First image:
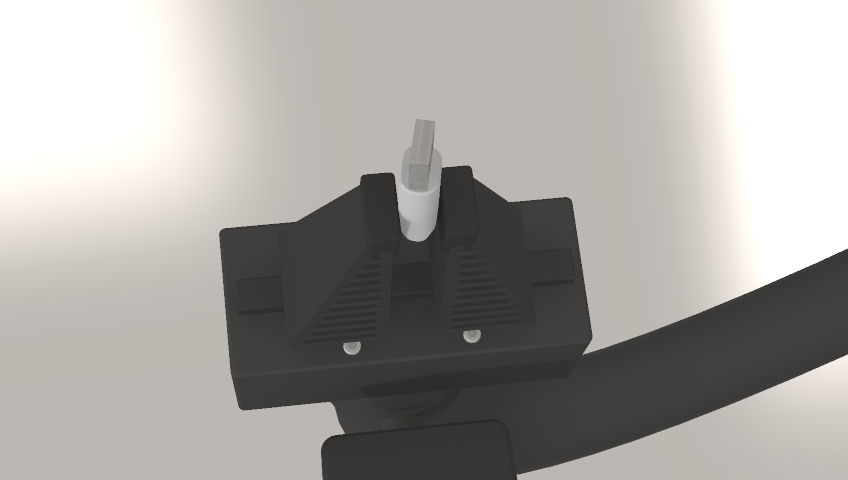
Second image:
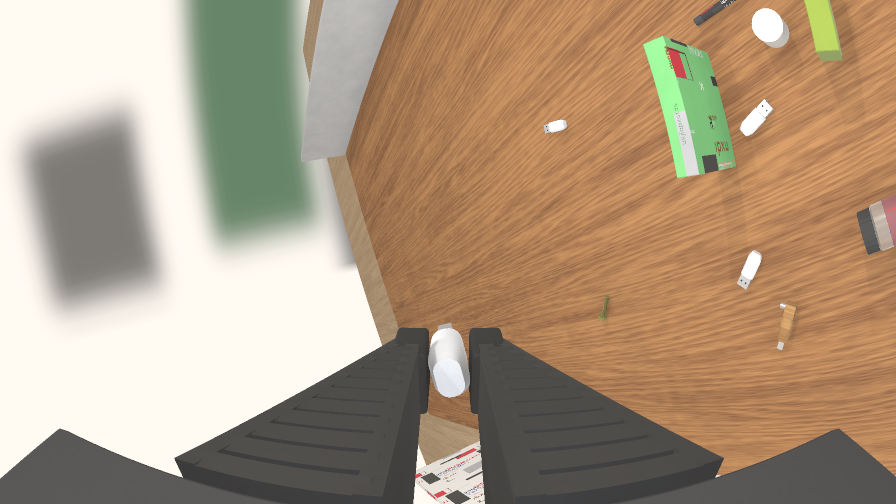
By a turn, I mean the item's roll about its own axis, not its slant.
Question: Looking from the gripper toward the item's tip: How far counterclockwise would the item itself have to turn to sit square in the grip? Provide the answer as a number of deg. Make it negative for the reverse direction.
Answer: -14
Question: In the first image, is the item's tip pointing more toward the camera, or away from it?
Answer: Toward
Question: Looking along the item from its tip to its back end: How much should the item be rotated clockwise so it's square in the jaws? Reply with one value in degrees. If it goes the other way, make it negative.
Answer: -14
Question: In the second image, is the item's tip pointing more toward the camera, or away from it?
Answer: Away
